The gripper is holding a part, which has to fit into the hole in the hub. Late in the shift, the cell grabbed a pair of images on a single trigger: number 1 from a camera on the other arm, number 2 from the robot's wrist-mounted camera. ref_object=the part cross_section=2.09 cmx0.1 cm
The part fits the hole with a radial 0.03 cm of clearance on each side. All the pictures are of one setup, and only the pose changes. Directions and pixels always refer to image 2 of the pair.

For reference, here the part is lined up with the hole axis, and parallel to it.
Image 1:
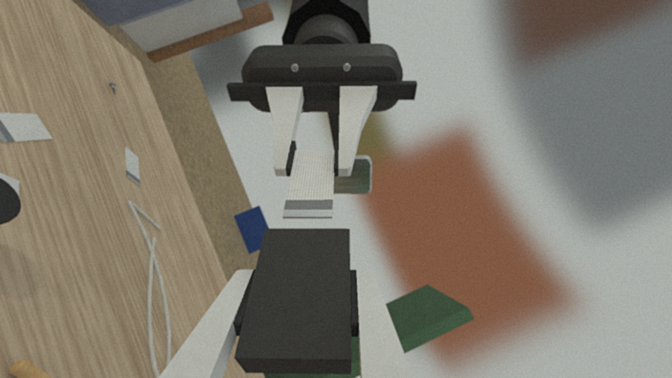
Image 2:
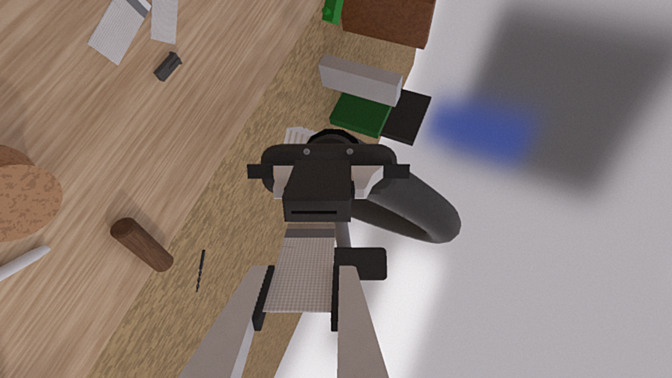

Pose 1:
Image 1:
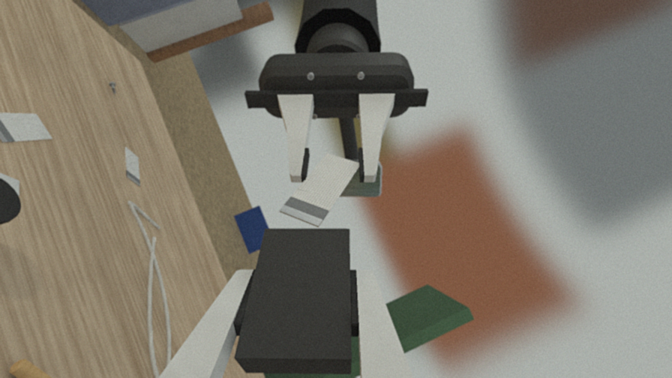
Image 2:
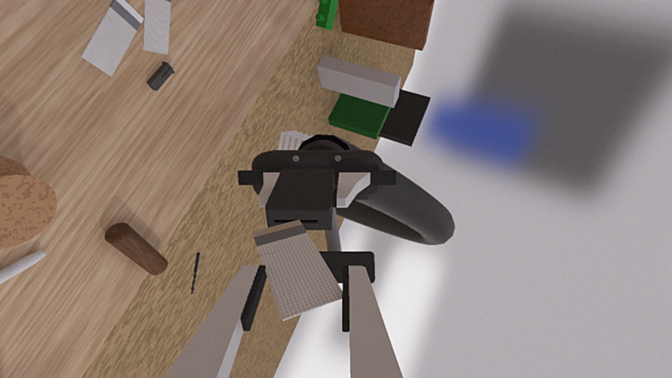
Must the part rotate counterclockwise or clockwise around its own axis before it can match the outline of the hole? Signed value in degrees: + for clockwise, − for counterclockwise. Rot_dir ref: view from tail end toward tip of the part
0

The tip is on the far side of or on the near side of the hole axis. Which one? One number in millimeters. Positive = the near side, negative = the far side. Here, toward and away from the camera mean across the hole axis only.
+6

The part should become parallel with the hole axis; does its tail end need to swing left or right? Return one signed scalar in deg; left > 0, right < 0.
+25

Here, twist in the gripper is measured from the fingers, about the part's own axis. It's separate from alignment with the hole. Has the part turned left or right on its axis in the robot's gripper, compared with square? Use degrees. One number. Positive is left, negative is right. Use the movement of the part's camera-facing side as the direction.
0

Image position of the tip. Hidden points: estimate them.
[276, 226]

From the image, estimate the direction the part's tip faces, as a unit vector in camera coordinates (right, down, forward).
[-0.42, -0.45, 0.78]

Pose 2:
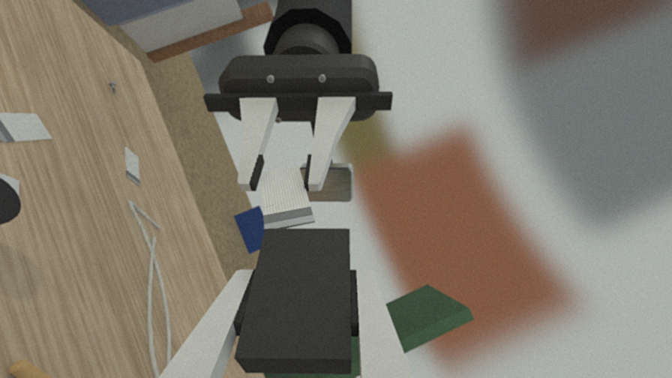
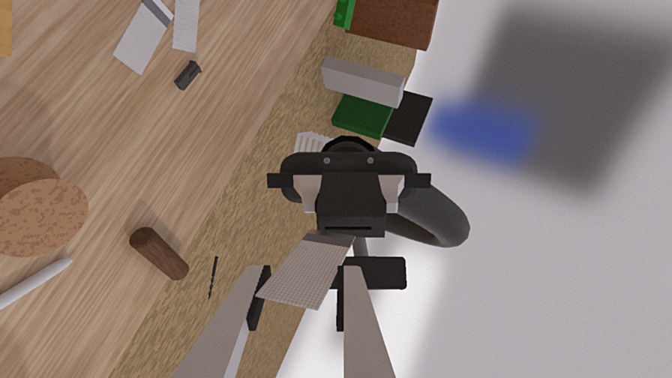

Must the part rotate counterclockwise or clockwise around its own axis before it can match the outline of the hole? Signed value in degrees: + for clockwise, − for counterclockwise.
0

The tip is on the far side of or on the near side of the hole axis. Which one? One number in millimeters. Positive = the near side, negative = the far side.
+1

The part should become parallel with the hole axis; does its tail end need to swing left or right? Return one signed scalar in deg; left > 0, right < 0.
-16

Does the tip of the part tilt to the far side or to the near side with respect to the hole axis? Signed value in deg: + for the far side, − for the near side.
+8

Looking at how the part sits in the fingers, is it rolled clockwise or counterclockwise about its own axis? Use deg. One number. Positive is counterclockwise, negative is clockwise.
-1

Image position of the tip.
[332, 233]

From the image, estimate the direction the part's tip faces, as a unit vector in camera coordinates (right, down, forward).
[0.29, -0.33, 0.90]

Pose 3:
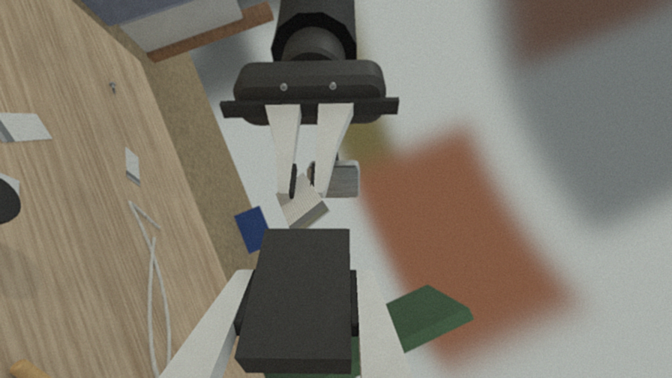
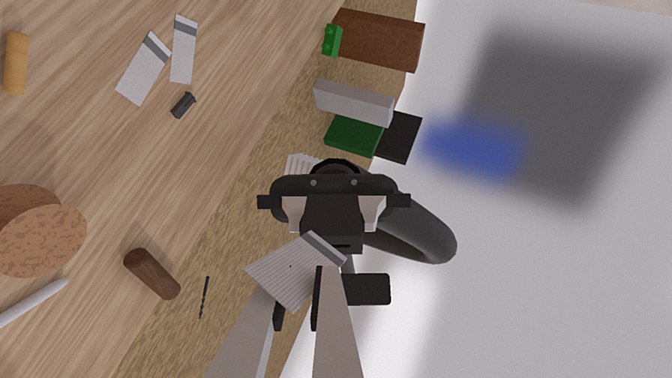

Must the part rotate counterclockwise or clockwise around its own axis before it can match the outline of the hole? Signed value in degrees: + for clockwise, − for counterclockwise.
-29

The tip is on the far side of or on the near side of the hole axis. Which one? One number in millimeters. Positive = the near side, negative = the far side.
+12

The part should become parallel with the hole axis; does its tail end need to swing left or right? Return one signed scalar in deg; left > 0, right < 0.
-23

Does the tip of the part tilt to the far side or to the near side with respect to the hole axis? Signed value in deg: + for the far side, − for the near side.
+15

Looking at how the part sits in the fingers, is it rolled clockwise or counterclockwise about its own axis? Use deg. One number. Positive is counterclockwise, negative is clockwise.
-32

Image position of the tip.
[328, 244]

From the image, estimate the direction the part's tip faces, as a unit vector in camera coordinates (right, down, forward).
[0.37, -0.14, 0.92]
